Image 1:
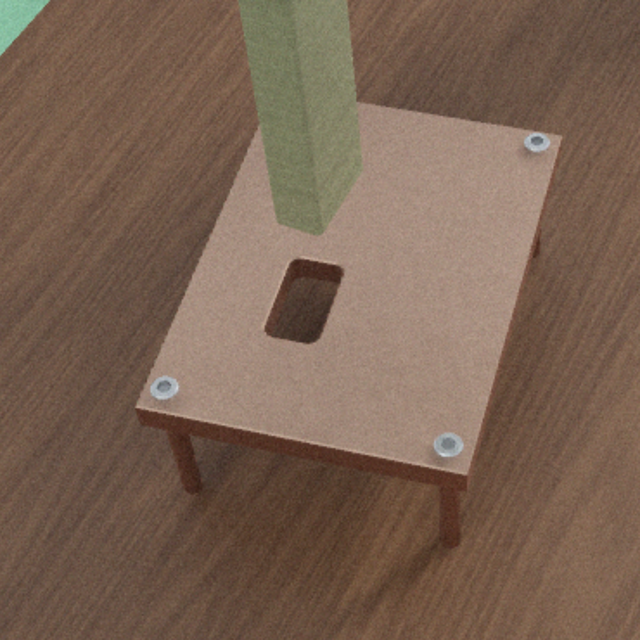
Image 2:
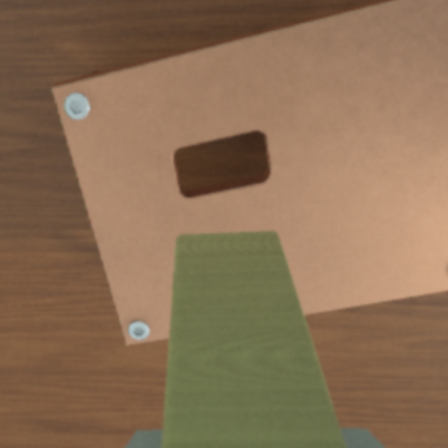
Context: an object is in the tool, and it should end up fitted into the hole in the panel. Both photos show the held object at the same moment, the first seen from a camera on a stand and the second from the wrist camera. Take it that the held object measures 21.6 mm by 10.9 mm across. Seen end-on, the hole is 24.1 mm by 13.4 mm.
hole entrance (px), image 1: (303, 299)
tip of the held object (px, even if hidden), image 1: (320, 197)
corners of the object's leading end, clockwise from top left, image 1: (322, 161), (358, 172), (318, 235), (282, 223)
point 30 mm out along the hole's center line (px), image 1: (291, 213)
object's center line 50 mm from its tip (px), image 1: (295, 12)
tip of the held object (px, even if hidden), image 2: (226, 254)
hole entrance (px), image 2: (221, 166)
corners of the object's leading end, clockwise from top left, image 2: (181, 237), (272, 234), (271, 271), (182, 274)
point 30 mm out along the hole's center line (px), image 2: (226, 204)
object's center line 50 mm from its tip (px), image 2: (241, 385)
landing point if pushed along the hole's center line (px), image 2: (220, 197)
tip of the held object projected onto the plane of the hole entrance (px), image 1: (334, 311)

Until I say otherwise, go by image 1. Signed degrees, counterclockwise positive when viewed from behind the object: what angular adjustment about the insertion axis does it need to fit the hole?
+10

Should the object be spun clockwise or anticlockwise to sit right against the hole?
anticlockwise

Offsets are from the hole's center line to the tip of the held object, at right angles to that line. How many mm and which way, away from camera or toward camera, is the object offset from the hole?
5 mm toward the camera.

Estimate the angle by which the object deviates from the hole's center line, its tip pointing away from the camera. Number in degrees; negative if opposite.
0

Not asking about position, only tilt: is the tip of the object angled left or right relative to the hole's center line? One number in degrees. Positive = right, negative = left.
1

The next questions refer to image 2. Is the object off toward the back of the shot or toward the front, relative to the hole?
Toward the back

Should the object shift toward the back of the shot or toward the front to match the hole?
Toward the front
